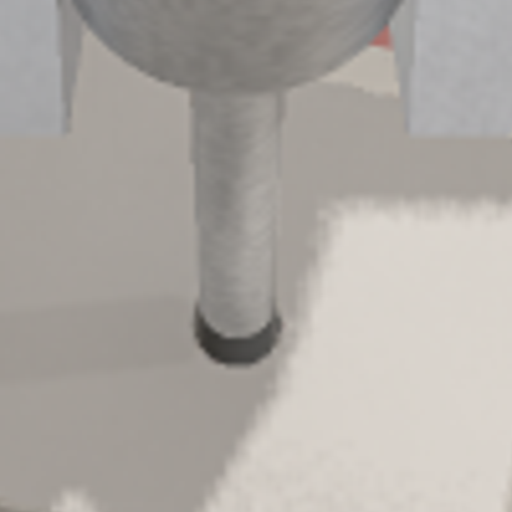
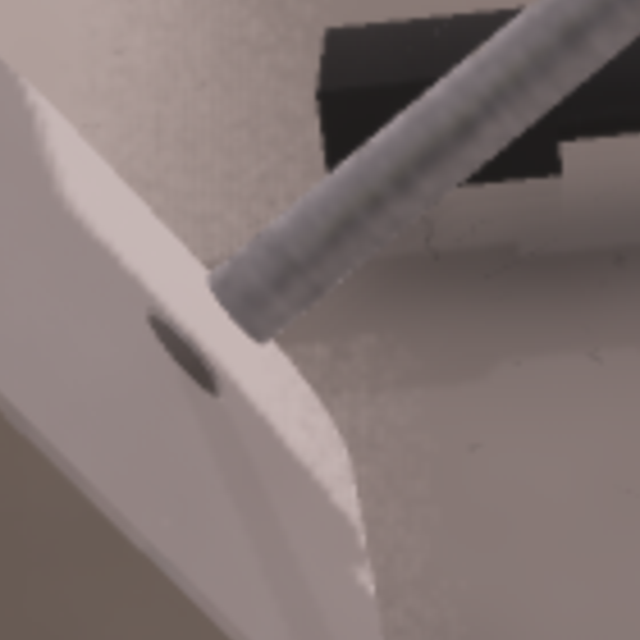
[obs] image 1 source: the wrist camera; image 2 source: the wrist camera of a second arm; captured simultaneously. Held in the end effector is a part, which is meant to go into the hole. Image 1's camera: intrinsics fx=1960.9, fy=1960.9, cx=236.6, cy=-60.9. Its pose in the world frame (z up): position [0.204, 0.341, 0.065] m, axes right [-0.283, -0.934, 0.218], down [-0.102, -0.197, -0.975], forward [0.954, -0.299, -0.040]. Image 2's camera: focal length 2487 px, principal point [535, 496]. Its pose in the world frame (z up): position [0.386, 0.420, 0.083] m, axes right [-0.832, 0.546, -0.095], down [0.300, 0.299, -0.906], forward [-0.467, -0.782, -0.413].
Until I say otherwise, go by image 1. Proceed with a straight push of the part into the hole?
Yes. It's lined up and straight, so slide it straight in.
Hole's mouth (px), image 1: [237, 322]
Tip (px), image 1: [237, 302]
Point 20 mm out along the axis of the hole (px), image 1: [237, 205]
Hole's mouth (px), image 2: [185, 352]
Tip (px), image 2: [236, 310]
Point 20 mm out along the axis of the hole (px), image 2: [450, 131]
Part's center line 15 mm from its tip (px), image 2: [435, 144]
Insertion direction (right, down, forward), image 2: [-0.77, 0.62, 0.15]
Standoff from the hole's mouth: 3.9 mm
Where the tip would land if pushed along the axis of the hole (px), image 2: [185, 352]
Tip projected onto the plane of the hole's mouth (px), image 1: [237, 322]

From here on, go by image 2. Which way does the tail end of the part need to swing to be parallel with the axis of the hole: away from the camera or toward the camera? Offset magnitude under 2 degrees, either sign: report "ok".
ok

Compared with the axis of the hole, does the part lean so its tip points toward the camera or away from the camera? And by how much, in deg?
0 degrees
